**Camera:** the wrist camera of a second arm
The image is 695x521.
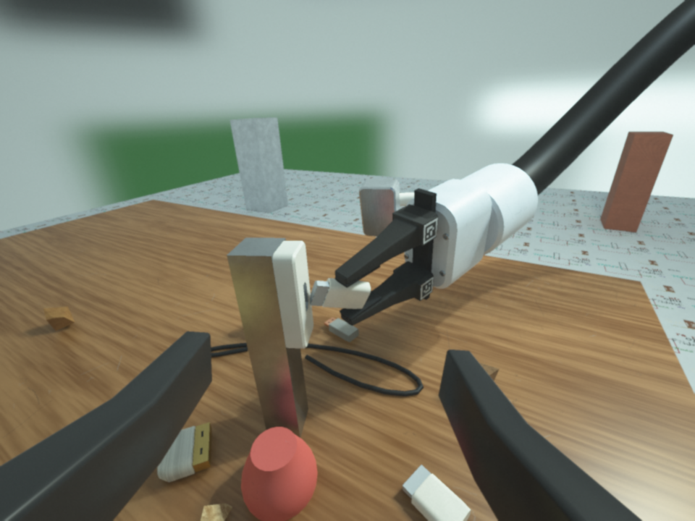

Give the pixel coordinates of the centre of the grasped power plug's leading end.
(313, 291)

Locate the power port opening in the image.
(306, 296)

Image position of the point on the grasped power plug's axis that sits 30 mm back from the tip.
(355, 294)

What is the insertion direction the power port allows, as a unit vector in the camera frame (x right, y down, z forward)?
[-0.99, -0.02, 0.13]

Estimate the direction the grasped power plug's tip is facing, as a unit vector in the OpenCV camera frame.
[-0.94, -0.11, -0.33]

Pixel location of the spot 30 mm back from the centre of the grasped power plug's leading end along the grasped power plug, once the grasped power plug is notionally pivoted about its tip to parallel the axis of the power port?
(358, 293)

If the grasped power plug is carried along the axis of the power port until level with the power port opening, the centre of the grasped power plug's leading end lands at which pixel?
(307, 291)

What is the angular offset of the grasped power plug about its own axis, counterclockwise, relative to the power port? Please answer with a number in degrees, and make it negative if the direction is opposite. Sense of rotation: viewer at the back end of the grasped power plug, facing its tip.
+16

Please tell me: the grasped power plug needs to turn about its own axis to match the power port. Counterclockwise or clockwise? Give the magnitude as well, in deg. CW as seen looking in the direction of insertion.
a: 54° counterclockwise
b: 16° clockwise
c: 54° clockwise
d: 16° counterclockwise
b

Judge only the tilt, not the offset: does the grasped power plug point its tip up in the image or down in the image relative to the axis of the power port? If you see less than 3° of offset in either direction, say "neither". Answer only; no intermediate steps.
neither

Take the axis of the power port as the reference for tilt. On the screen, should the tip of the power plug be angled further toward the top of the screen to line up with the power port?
No

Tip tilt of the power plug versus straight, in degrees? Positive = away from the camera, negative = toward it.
-27°

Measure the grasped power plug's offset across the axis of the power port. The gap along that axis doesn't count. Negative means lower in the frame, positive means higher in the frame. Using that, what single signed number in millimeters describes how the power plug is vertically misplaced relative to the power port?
+3.0 mm

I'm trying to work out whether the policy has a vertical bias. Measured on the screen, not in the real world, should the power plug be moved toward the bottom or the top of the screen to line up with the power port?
Bottom

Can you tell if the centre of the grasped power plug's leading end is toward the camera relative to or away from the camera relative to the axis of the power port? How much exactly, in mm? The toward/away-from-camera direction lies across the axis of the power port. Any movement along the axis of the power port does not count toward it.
Unclear from this view: somewhere between 3.0 mm toward and 8.0 mm away. I'd look again from closer, or from another side.

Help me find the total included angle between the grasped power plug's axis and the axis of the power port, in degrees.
27°
